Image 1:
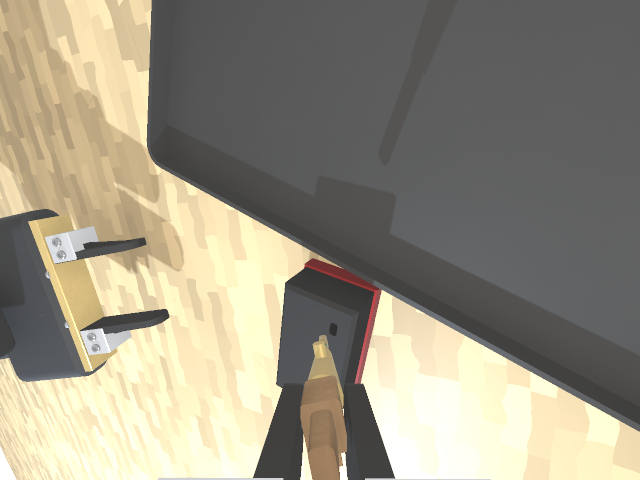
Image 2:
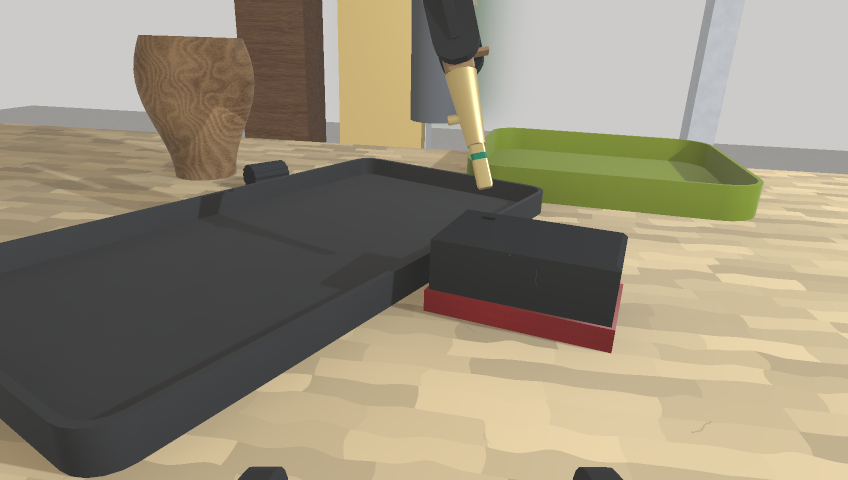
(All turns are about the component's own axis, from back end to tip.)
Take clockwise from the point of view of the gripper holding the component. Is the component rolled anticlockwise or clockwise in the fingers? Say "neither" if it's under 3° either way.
Anticlockwise
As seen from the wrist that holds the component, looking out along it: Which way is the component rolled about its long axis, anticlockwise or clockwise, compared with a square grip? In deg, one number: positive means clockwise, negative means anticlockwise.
-11
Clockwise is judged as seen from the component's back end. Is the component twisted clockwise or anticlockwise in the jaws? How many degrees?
Anticlockwise, 11°
